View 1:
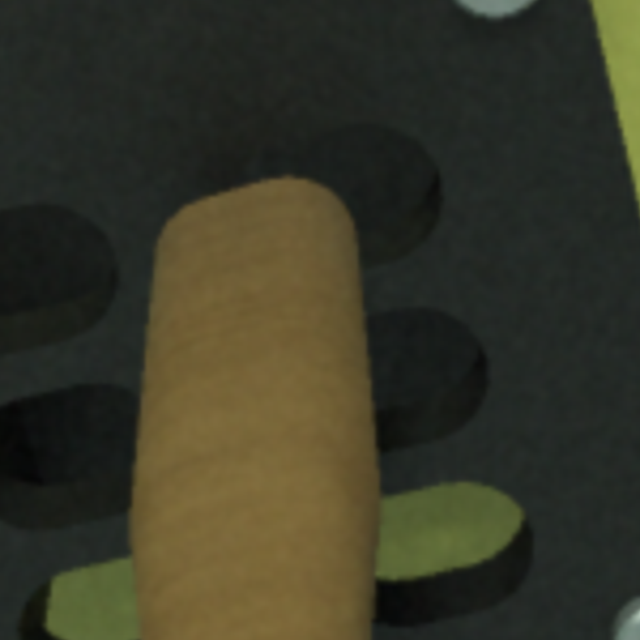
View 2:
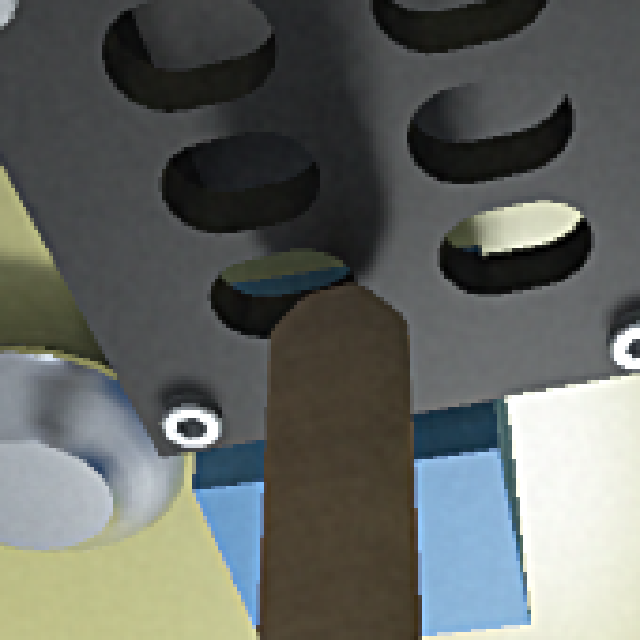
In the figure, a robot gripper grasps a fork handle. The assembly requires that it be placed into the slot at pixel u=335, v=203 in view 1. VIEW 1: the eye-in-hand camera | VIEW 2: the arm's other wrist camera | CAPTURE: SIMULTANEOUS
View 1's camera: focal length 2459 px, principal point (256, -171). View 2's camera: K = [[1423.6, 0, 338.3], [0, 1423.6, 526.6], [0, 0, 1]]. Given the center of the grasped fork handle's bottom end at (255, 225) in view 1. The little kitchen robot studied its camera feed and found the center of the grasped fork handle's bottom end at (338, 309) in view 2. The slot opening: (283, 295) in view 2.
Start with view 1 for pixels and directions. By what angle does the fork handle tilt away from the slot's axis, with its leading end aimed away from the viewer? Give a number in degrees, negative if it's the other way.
0
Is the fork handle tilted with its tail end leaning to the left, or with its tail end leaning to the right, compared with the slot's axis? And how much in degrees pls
0°
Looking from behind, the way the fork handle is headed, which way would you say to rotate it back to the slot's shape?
Clockwise.
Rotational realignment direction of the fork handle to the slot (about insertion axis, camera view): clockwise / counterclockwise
clockwise
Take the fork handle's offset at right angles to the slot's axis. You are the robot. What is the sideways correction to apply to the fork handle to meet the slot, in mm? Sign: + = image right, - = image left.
+5.2 mm
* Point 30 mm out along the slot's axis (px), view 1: (353, 434)
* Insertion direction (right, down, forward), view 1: [0.00, -0.26, 0.97]
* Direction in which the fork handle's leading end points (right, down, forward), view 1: [0.00, -0.26, 0.97]
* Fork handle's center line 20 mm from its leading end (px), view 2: (338, 475)
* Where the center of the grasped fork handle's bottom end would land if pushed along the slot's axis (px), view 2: (338, 291)
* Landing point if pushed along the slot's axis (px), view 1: (255, 210)
